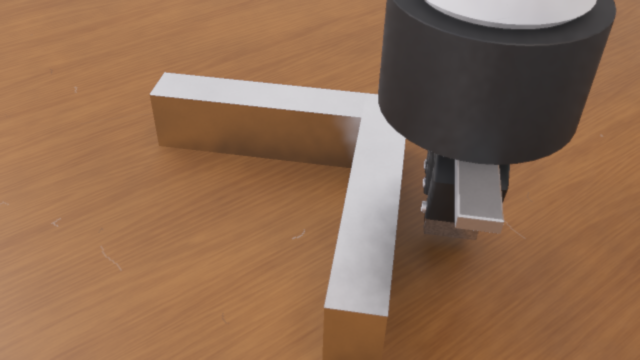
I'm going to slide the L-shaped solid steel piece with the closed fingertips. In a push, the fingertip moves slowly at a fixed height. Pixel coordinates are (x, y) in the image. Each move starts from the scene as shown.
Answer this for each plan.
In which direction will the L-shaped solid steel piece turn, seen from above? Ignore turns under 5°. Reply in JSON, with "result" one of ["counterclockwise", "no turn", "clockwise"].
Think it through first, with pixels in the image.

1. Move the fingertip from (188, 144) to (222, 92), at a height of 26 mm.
Center of mass: (318, 167)
Looking along the push, its line passes 62 mm left of the center of mass.
Pushing on the left turns it clockwise.
Answer: {"result": "clockwise"}

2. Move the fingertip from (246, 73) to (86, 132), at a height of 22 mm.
Center of mass: (318, 167)
Looking along the push, its line passes 87 mm right of the center of mass.
Pushing on the right turns it counterclockwise.
Answer: {"result": "counterclockwise"}

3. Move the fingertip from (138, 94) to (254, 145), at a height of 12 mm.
Center of mass: (318, 167)
Looking along the push, its line passes 1 mm left of the center of mass.
That leaves almost no lever to turn it.
Answer: {"result": "no turn"}
